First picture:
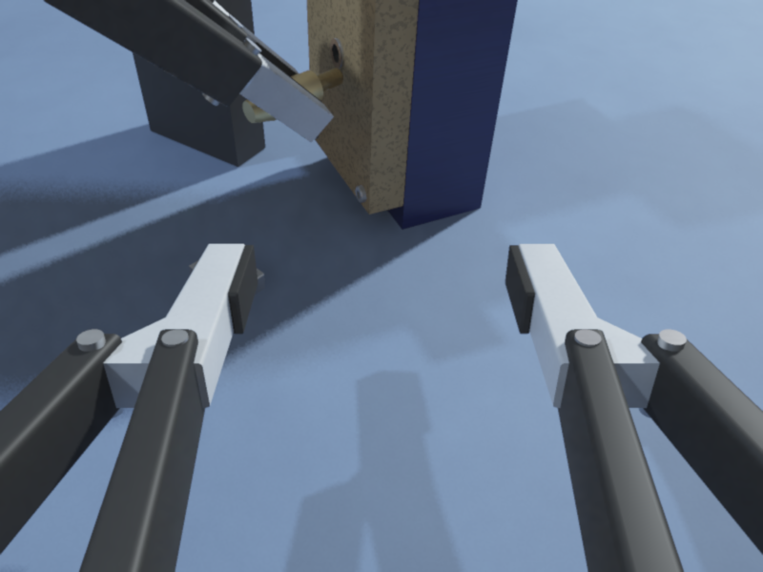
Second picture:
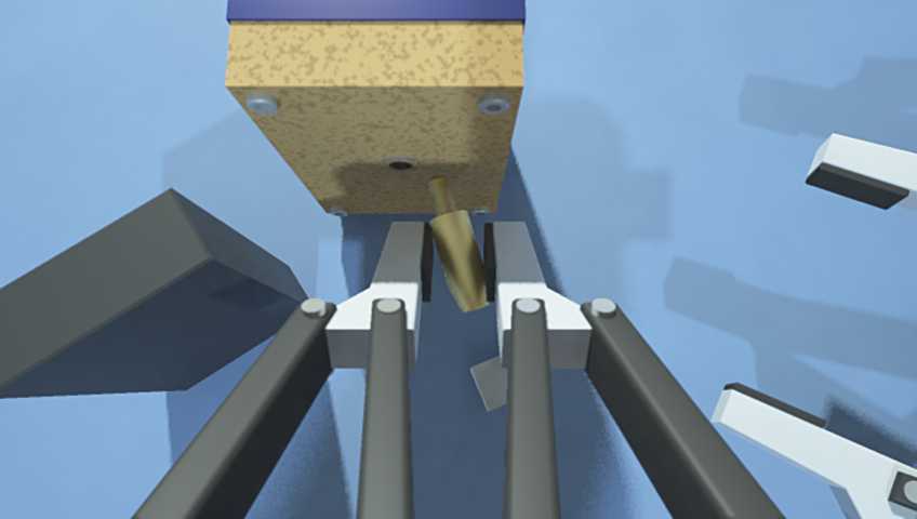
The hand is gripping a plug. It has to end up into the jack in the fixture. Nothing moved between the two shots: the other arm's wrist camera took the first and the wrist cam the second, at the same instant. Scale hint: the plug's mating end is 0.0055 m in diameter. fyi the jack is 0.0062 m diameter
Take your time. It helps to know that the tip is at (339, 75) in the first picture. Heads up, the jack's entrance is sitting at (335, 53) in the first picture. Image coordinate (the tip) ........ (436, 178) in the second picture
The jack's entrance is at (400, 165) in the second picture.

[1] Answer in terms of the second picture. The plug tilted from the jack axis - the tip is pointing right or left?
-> Left
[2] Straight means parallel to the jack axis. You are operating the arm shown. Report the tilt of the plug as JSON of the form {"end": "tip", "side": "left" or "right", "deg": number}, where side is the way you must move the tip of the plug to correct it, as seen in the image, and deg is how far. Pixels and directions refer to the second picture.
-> {"end": "tip", "side": "right", "deg": 17}
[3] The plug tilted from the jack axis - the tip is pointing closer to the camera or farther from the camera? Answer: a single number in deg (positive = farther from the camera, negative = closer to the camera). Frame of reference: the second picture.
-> -1
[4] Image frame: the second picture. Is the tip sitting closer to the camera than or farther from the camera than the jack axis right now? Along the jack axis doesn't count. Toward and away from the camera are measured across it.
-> Farther
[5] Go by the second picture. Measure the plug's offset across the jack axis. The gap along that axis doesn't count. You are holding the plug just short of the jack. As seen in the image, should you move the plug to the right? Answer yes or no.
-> No
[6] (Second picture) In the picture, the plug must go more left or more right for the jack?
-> More left
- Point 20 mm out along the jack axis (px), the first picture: (278, 63)
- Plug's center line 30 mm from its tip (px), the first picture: (264, 106)
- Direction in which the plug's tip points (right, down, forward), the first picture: [0.74, -0.47, 0.48]
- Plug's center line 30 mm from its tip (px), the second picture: (469, 287)
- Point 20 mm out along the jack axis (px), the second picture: (399, 241)
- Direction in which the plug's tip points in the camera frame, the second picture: [-0.28, -0.95, 0.16]
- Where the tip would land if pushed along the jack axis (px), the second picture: (436, 169)
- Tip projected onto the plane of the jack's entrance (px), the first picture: (346, 74)
